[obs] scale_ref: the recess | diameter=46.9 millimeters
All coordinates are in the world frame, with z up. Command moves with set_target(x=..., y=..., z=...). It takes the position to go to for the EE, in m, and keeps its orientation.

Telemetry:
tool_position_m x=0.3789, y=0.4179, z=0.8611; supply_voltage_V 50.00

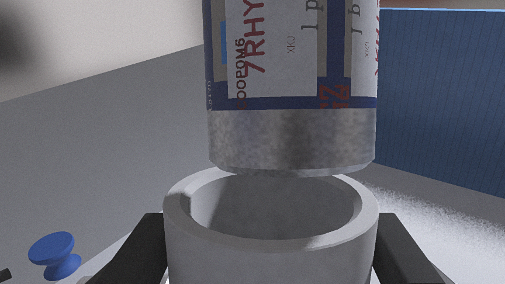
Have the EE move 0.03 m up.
set_target(x=0.3789, y=0.4179, z=0.8911)
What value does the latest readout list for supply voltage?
50.00 V
